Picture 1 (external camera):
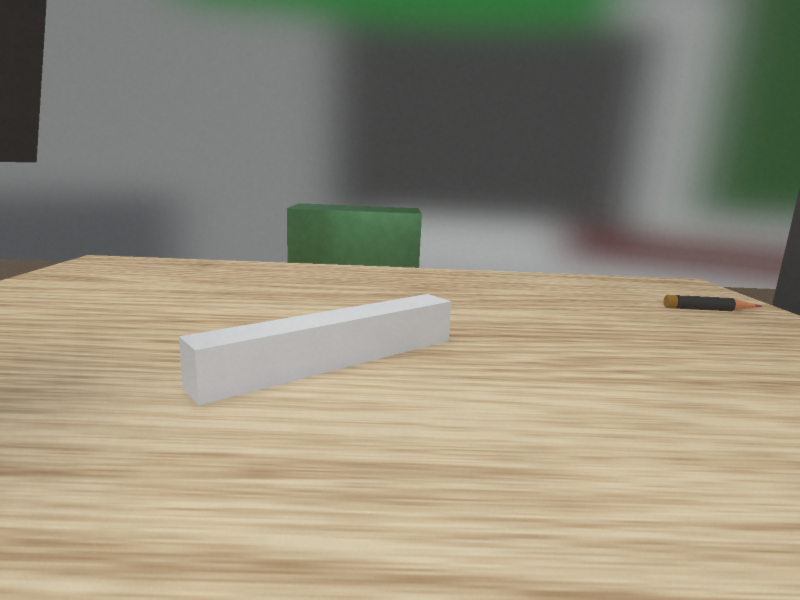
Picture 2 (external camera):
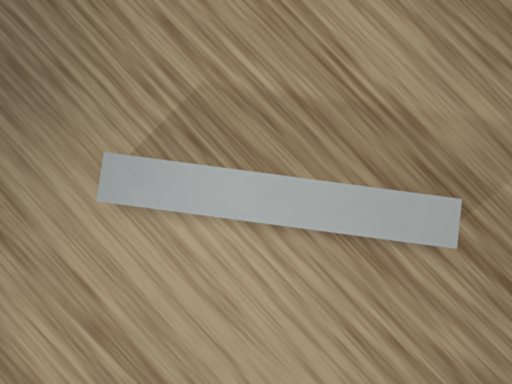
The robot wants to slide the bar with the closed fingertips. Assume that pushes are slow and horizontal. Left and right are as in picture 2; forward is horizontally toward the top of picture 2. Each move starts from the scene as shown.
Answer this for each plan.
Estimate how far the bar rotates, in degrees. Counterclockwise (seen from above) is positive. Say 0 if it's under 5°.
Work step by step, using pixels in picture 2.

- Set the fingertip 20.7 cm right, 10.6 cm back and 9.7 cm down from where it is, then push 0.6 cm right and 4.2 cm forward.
Center of mass: (277, 201)
Path: (422, 276) to (431, 194)
Looking along the push, its line passes 7.8 cm right of the center of mass.
Pushing on the right turns it counterclockwise.
Answer: 17

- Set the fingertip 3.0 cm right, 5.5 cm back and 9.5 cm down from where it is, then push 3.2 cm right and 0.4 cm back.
Center of mass: (277, 201)
Path: (73, 174) to (136, 182)
The line of the push goes through the center of mass.
That leaves almost no lever to turn it.
Answer: 0
